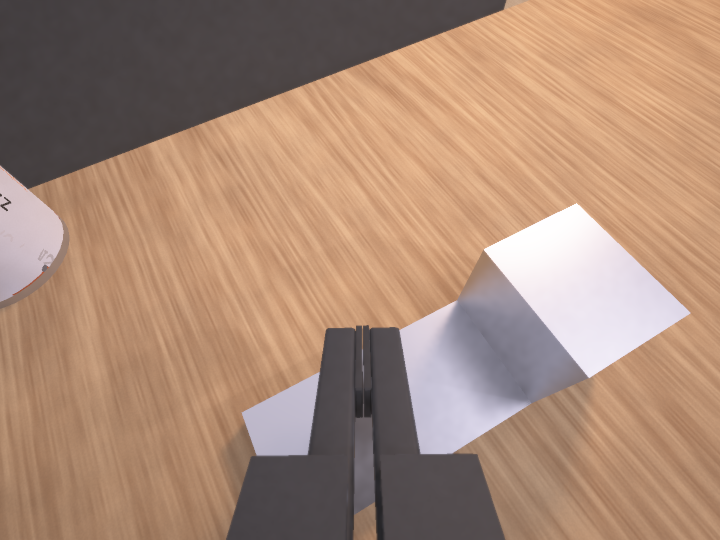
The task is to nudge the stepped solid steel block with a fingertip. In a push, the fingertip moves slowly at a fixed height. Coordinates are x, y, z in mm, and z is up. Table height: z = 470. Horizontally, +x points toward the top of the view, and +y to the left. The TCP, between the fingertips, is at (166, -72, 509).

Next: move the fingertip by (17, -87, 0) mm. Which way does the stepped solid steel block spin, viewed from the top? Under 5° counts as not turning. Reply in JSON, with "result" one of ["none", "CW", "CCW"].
{"result": "CW"}

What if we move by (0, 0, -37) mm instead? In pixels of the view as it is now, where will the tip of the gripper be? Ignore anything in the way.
(362, 364)

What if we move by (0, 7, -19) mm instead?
(345, 352)

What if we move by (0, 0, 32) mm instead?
(362, 302)

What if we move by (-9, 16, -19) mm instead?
(322, 373)

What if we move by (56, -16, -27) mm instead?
(394, 248)

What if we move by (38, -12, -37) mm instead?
(386, 289)

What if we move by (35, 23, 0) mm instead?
(306, 256)
